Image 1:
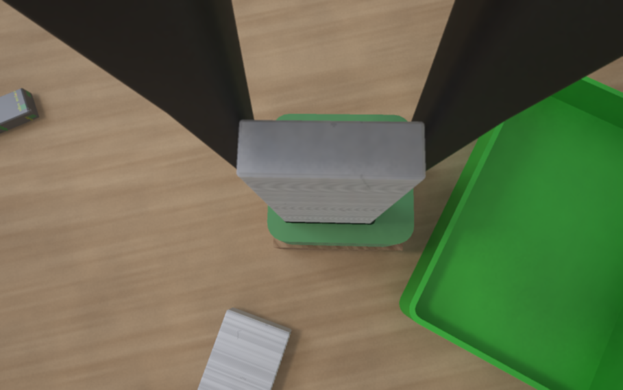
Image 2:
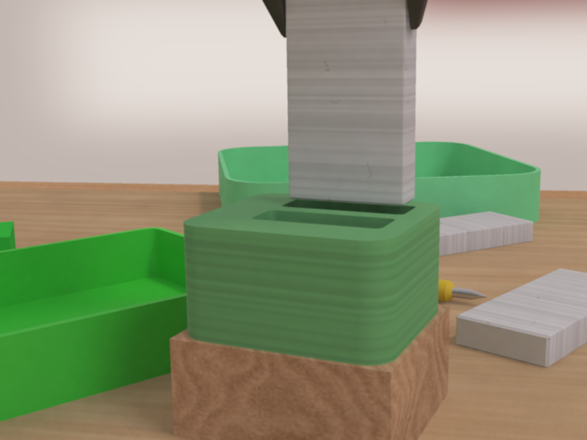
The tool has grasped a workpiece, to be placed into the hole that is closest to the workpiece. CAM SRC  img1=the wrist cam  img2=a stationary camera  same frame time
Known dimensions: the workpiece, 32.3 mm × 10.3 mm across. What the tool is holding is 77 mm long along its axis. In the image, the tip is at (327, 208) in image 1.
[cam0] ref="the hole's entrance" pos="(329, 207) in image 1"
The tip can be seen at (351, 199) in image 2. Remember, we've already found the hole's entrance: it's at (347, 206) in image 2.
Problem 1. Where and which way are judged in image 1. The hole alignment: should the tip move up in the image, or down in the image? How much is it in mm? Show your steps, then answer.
Tip at (327, 208), hole at (329, 207)
Gap along the axis ≈ 1.7 mm
Pushed straight in, it lands at (327, 209)
Its miss has a component of 2.0 px down in the image
Scale that way ≈ 2.63 px/mm
Offset = 2.0 / 2.63 = 0.8 mm
=> up, 0.8 mm
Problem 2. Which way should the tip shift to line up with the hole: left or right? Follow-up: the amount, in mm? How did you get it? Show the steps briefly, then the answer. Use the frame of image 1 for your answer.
Tip at (327, 208), hole at (329, 207)
Gap along the axis ≈ 1.7 mm
Pushed straight in, it lands at (327, 209)
Its miss has a component of 1.8 px left
Scale that way ≈ 2.65 px/mm
Offset = 1.8 / 2.65 = 0.7 mm
=> right, 0.7 mm
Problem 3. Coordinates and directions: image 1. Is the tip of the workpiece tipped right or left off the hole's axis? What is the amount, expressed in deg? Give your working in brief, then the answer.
Tip at (327, 208)
50 mm back along its center line: (328, 180)
If it were straight, that would be at (328, 180)
The difference has a component of 0.4 px right
At about 4.13 px/mm, that's 0.4 / 4.13 = 0.1 mm
Its top leans asin(0.1 / 50) = 0° that way
=> 0 degrees
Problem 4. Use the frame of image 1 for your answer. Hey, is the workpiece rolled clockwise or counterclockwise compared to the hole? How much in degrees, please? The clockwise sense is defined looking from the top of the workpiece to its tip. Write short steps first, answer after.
Across its tip, its midline runs from (286, 207) to (369, 209)
Matched to the hole, that would run from (286, 207) to (369, 209)
So it's rolled about 0°
=> 0 degrees
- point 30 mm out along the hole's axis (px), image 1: (330, 193)
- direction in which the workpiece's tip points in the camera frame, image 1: [0.03, 0.17, 0.98]
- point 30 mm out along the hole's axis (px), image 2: (347, 93)
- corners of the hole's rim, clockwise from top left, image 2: (279, 206), (298, 198), (417, 206), (403, 215)
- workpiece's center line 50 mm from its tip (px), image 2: (350, 7)
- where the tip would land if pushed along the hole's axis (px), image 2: (351, 206)
